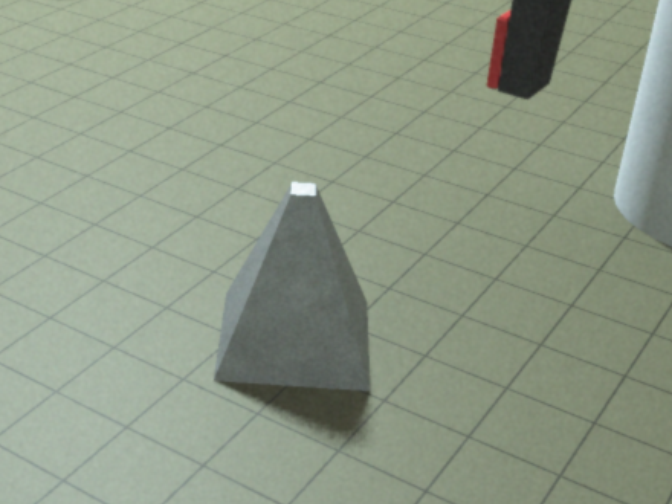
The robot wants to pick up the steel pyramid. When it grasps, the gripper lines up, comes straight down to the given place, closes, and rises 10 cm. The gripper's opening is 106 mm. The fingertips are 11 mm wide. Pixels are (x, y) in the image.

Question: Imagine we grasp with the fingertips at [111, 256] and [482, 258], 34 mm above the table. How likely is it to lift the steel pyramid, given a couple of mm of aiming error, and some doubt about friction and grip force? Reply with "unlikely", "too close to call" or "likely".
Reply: too close to call
